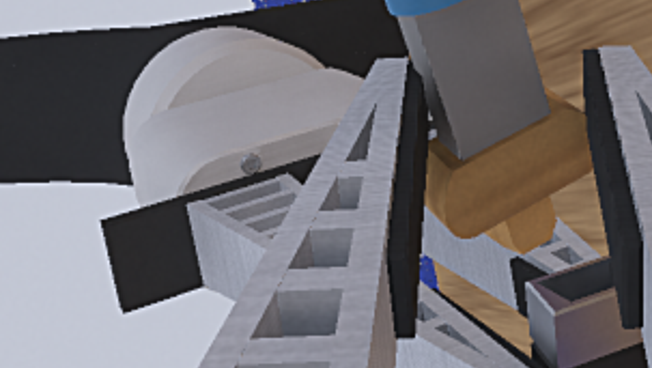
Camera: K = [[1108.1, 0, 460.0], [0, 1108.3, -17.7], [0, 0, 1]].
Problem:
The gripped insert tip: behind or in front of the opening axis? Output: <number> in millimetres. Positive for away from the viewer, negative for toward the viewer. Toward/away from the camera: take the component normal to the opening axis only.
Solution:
-2.9

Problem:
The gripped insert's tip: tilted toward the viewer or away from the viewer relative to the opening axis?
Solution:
Away

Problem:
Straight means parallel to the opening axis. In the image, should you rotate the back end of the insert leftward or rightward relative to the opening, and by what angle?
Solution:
Rightward, 10°

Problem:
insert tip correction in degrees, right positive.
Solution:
-10
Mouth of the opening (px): (584, 281)
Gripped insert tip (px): (530, 240)

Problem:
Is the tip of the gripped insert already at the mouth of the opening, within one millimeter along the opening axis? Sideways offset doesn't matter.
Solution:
No
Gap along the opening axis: 9.3 mm
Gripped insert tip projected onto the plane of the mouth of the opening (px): (535, 296)
